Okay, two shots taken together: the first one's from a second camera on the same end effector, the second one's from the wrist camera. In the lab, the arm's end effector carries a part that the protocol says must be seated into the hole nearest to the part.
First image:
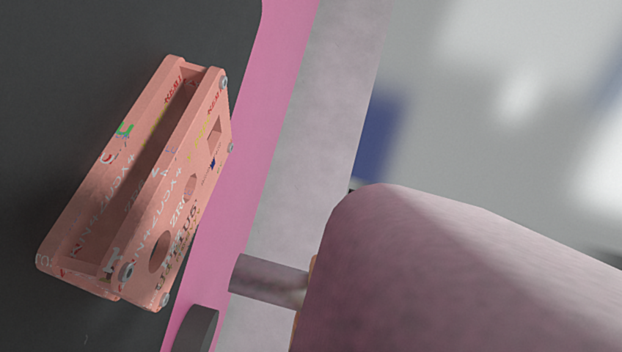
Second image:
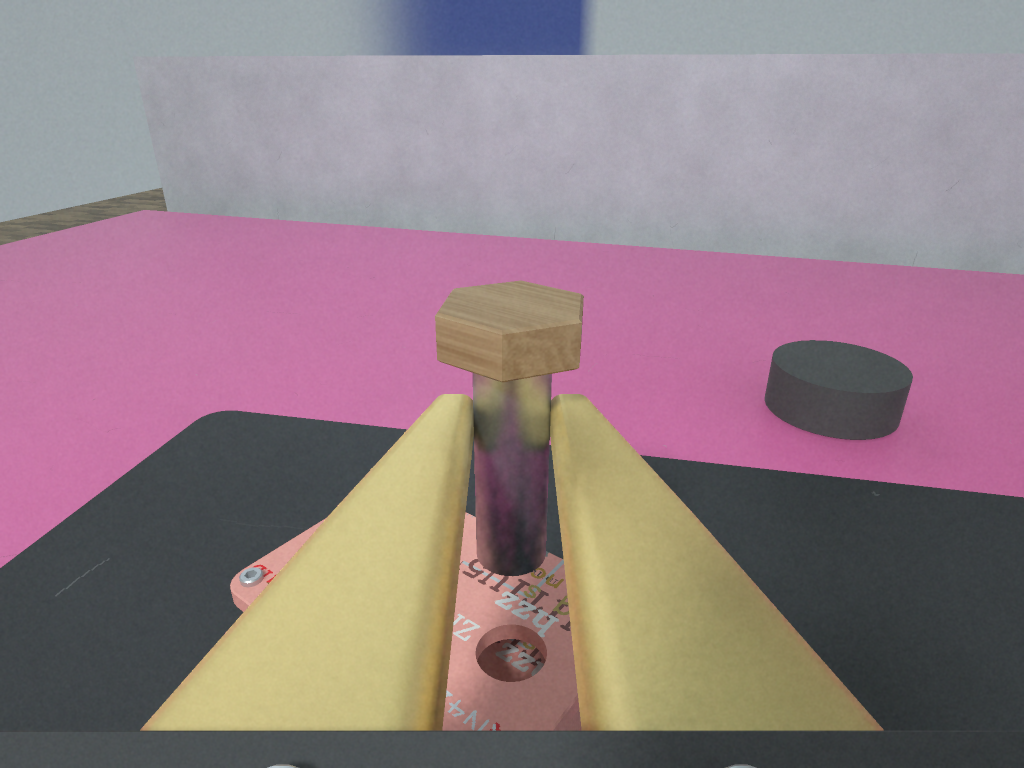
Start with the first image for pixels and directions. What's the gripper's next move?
It's lined up and straight, so guide it straight in.
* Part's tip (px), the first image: [234, 272]
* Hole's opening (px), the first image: [160, 251]
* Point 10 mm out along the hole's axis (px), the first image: [186, 258]
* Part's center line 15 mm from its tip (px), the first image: [274, 283]
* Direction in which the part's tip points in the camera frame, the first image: [-0.96, -0.27, 0.00]
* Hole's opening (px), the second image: [511, 651]
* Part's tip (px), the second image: [511, 552]
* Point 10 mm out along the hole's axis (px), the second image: [511, 618]
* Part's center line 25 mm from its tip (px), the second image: [511, 447]
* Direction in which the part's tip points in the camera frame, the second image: [-0.01, 0.90, 0.43]
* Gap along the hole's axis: 28 mm
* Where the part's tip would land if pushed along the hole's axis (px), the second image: [511, 651]
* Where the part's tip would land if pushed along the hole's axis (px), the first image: [160, 251]
